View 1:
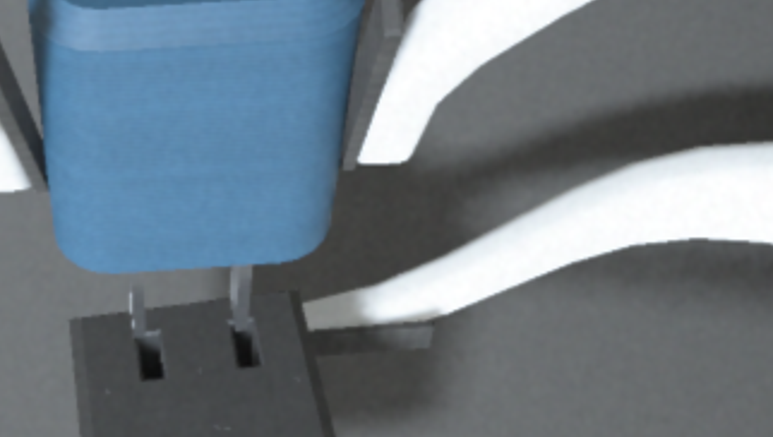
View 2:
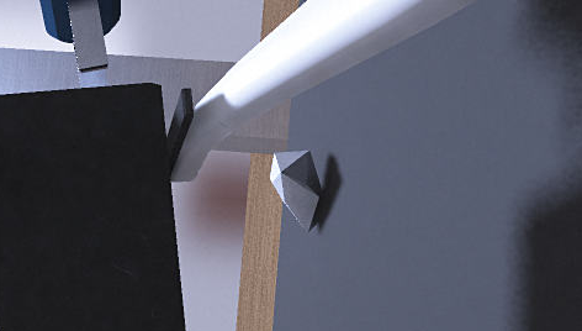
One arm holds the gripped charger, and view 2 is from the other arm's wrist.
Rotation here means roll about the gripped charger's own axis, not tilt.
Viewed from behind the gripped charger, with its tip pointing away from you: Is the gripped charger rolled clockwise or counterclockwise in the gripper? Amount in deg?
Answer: counterclockwise, 2°
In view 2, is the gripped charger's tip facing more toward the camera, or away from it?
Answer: toward
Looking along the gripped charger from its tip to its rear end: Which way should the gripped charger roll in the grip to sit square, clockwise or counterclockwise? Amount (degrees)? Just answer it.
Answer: counterclockwise, 2°
